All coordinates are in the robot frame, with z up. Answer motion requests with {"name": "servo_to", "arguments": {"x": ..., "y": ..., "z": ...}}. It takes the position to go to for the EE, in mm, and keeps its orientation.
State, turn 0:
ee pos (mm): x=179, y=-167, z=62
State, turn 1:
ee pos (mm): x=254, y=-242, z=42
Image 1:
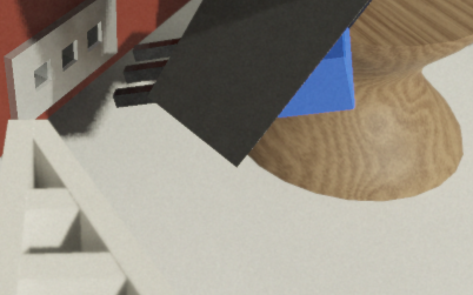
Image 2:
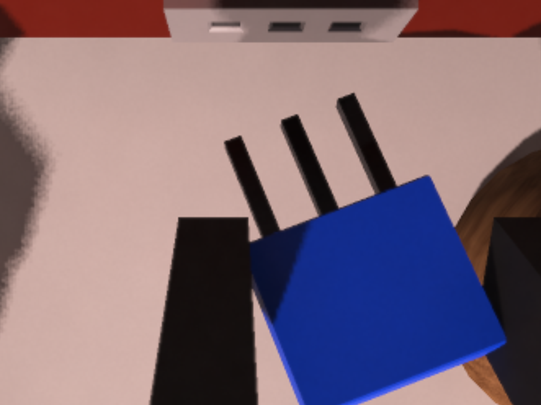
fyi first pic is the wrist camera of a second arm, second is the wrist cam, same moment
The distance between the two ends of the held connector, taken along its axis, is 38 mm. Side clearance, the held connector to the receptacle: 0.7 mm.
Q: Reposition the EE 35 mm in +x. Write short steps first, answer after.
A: Now at x=254, y=-242, z=42
Move by x=35, y=0, z=0
x: 254 + 35 = 289
y: -242 + 0 = -242
z: 42 + 0 = 42
Final answer: {"name": "servo_to", "arguments": {"x": 289, "y": -242, "z": 42}}

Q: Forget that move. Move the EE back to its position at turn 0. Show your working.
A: Now at x=254, y=-242, z=42
Move by x=-75, y=75, z=20
x: 254 - 75 = 179
y: -242 + 75 = -167
z: 42 + 20 = 62
Final answer: {"name": "servo_to", "arguments": {"x": 179, "y": -167, "z": 62}}
